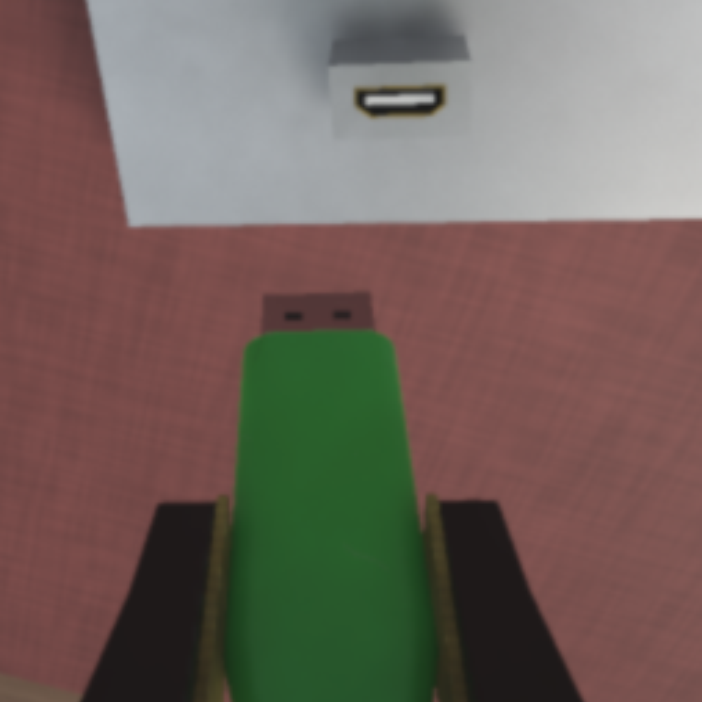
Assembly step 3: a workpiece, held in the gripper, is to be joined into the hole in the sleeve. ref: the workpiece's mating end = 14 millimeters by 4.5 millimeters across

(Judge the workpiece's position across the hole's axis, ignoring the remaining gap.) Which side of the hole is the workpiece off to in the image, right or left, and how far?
Left, 10.6 mm
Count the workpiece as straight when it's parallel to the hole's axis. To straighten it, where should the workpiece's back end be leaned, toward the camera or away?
It should be leaned toward the camera.
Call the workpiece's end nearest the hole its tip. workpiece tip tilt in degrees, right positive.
-6
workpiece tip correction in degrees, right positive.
6
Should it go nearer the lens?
Yes
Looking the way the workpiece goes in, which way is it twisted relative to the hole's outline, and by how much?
Clockwise, 3°
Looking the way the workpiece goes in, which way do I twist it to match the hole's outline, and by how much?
Counterclockwise, 3°
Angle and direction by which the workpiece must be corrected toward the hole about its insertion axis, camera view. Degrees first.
3° counterclockwise
